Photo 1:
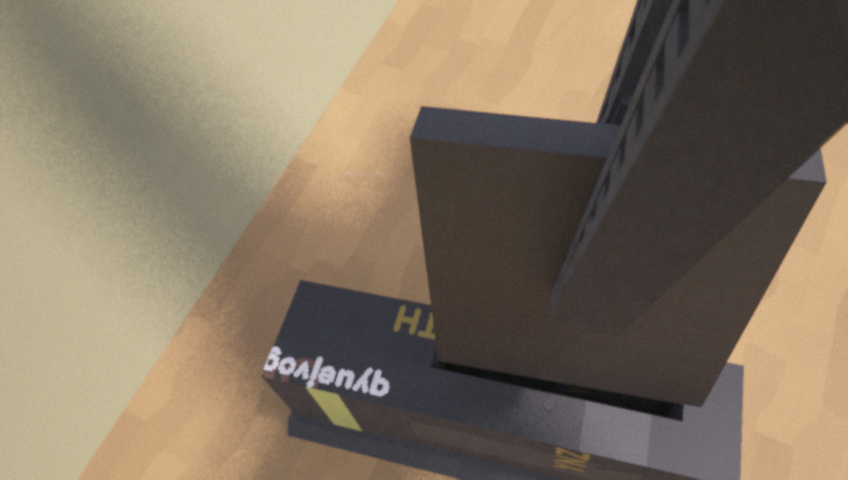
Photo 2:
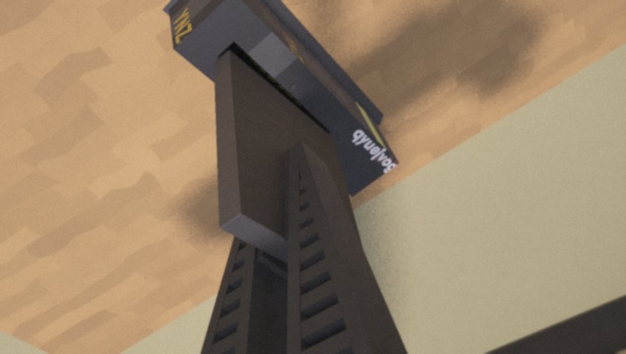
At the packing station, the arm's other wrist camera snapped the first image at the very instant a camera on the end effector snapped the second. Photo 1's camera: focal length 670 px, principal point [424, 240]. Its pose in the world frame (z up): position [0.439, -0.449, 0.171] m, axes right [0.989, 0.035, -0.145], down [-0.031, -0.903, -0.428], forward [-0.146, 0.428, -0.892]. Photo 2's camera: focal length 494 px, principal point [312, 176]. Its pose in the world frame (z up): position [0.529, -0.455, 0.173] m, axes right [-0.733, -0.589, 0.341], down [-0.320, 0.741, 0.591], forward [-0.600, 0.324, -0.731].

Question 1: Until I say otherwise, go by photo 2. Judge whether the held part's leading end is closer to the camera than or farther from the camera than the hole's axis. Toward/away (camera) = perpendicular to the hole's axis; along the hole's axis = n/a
Closer

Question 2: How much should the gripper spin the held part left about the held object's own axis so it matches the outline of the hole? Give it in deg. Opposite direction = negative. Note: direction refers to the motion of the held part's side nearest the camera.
-2

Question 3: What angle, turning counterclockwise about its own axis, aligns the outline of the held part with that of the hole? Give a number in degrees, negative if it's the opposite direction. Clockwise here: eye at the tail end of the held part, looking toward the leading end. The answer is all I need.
-2

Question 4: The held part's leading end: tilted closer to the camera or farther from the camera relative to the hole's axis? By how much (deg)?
Closer, 3°

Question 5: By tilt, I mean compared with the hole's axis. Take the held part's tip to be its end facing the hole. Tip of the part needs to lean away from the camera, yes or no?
Yes
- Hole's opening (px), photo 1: [553, 377]
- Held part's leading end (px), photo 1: [566, 369]
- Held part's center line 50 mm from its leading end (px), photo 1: [595, 202]
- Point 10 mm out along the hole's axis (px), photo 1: [556, 359]
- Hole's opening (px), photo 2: [279, 97]
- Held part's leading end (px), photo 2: [279, 103]
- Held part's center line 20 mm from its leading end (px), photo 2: [286, 145]
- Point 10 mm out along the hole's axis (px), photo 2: [285, 114]
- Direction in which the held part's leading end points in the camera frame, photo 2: [-0.15, -0.73, 0.67]
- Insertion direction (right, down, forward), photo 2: [-0.26, -0.66, 0.70]
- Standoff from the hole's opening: 6 mm
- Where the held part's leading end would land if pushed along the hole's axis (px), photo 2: [275, 93]
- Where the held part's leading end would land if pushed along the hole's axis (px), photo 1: [564, 379]

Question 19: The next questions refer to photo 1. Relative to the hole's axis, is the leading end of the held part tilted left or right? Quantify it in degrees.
0°
